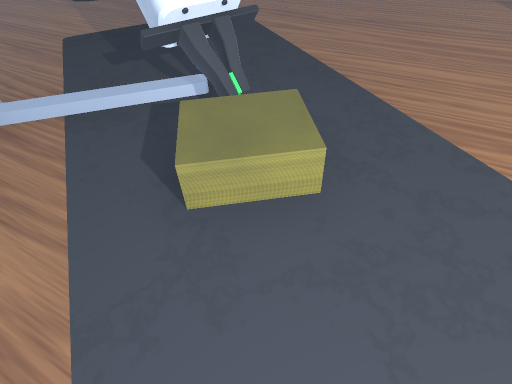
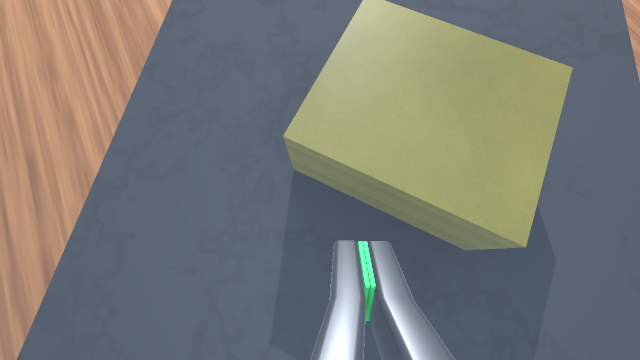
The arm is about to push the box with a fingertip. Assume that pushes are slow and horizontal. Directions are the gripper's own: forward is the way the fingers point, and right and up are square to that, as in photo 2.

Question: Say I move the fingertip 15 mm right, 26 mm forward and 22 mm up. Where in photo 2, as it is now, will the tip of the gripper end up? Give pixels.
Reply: (395, 171)

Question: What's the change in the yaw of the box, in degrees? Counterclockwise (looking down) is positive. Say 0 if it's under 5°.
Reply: 0

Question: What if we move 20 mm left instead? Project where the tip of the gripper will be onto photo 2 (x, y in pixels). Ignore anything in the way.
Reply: (306, 258)

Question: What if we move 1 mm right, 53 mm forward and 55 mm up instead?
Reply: (358, 72)

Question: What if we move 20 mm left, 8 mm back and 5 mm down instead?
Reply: (305, 285)
